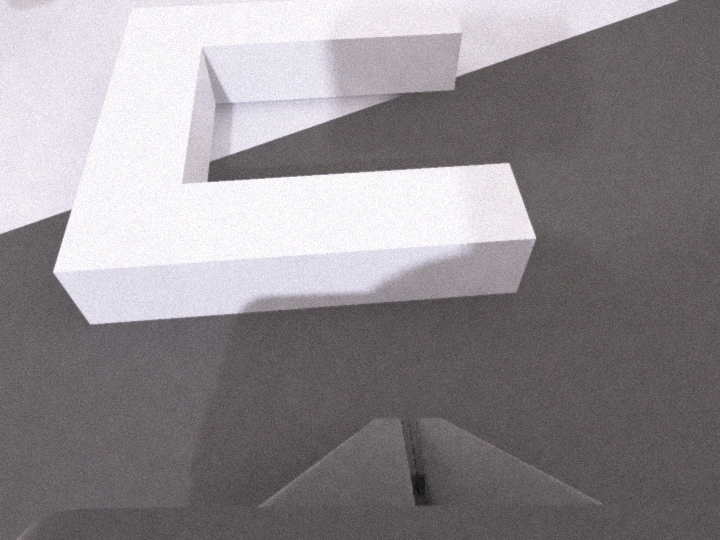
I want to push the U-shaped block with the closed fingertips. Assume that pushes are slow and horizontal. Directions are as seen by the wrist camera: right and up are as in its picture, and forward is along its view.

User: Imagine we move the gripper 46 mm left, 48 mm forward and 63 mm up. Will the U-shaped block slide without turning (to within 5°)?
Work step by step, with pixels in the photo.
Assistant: The push goes from [408, 426] to [241, 173].
In the photo, it goes mostly up.
The center of mass is at [267, 133]. Projected to the push's height, it's at [270, 149].
The push's line passes left of the center of mass.
Pushing up, left of the center of mass, turns it clockwise.
Answer: No

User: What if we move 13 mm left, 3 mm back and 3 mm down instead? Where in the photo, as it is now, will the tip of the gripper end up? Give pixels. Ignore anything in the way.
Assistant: [346, 444]
